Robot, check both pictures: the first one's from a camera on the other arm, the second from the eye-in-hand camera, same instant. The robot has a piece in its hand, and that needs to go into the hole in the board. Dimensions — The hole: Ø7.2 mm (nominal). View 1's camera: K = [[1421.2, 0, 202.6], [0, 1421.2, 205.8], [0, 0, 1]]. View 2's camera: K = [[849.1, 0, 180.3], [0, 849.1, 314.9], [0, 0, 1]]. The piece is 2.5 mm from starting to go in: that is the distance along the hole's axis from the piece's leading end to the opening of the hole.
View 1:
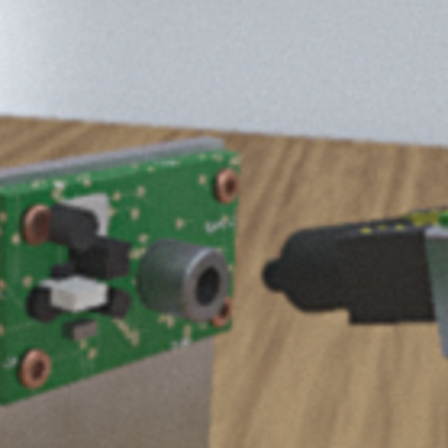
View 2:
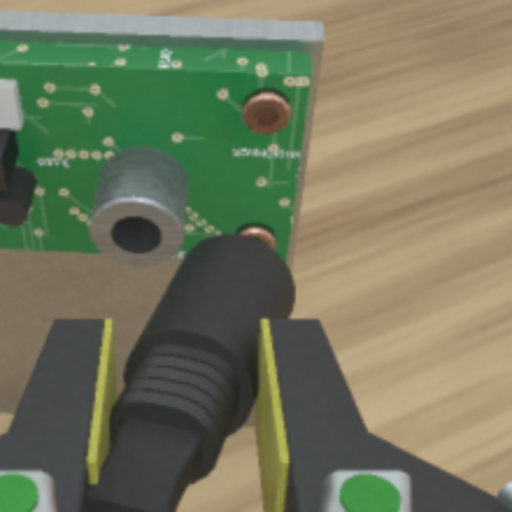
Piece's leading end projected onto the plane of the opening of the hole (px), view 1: [262, 273]
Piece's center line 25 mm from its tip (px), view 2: [206, 349]
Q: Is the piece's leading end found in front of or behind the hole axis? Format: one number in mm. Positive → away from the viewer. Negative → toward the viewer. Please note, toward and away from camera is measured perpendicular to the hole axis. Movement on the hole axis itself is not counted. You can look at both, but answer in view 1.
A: +15.4
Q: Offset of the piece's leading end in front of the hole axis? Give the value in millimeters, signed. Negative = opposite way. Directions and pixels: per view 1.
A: -15.4
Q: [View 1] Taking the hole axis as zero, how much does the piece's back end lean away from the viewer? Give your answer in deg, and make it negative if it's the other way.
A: -18
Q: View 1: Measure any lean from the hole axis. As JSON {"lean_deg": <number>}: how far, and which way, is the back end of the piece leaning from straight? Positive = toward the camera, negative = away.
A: {"lean_deg": 18}
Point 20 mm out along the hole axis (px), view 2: [120, 346]
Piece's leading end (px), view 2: [251, 255]
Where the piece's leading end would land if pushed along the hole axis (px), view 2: [252, 243]
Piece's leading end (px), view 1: [273, 275]
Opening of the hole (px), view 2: [136, 235]
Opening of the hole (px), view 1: [208, 286]
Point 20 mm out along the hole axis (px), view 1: [302, 311]
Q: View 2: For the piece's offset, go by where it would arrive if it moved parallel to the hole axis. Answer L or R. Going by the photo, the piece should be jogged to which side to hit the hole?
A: L
